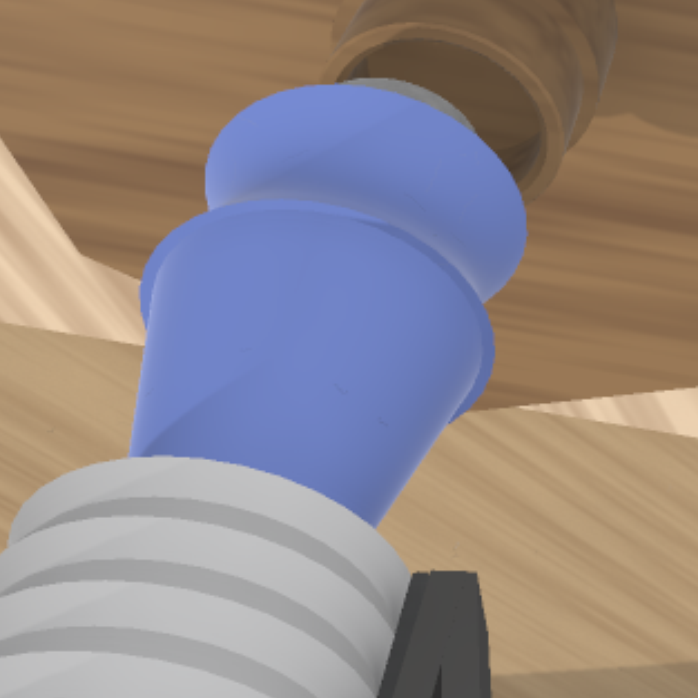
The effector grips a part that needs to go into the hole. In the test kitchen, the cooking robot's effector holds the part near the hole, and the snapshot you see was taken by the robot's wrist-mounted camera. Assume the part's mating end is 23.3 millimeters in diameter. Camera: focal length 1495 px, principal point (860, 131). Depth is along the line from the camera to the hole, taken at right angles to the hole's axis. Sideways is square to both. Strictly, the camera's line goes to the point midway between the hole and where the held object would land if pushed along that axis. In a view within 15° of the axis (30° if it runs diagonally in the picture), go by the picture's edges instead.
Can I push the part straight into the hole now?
No. Tilt the part's tail end 2.6 deg to the left, pivoting on its tip. Move the part 3.9 mm to the right and 4.3 mm nearer to the camera. Then guide it straight in.
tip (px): (391, 152)
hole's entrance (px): (439, 128)
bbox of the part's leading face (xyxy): [298, 77, 484, 221]
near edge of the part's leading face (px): (421, 87)
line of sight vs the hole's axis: 41.2 deg
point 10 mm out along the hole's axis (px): (415, 180)
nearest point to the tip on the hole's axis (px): (433, 141)
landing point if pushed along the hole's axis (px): (397, 140)
